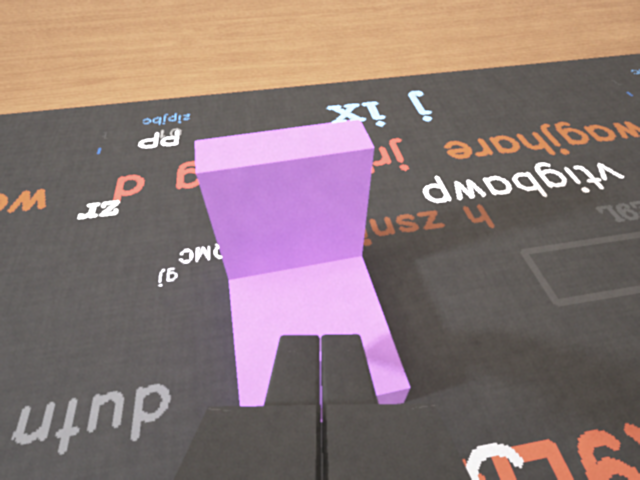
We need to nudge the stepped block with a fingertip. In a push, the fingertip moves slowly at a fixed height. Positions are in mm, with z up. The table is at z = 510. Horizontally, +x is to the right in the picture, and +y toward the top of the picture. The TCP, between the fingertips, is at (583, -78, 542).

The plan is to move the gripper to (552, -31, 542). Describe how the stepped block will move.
It slides, and turns clockwise by about 10° (seen from above).
